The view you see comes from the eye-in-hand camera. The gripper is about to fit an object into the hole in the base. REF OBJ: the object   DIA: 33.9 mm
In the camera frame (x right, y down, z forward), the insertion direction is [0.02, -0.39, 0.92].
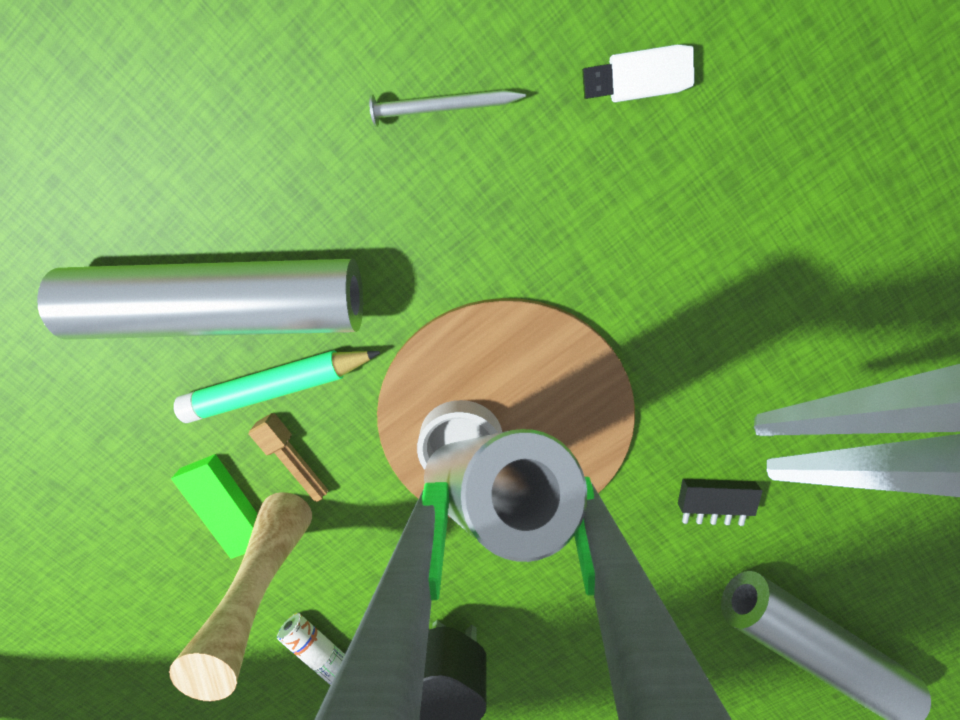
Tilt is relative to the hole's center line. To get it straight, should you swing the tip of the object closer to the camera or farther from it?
closer
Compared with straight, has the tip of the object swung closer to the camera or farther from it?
farther
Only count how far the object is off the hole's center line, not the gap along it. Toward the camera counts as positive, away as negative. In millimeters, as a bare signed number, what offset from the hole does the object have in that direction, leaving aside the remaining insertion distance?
-4
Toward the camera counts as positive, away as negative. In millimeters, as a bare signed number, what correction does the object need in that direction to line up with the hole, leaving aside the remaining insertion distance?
4
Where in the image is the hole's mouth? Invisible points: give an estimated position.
[460, 450]
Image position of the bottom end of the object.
[458, 476]
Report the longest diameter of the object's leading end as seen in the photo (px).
71
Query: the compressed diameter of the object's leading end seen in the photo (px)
68
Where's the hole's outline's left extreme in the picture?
[426, 447]
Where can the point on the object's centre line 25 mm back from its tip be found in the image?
[465, 478]
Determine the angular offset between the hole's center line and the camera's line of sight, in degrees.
32
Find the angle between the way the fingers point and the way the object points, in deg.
34
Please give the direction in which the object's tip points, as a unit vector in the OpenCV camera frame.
[-0.16, 0.16, 0.97]
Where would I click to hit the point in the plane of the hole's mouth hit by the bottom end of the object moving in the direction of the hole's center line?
[460, 457]
